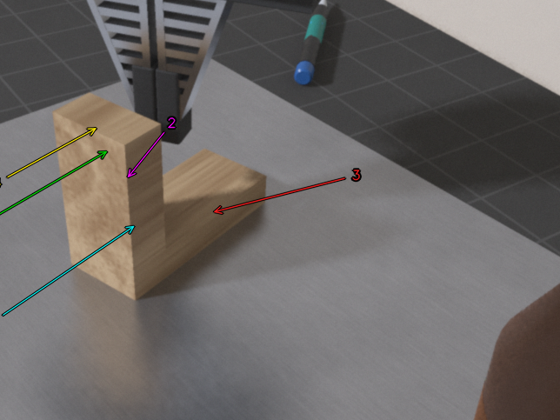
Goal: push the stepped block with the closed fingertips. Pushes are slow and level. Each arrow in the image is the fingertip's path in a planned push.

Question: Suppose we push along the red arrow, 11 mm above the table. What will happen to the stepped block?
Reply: It slides, and turns counterclockwise by about 20° (seen from above).
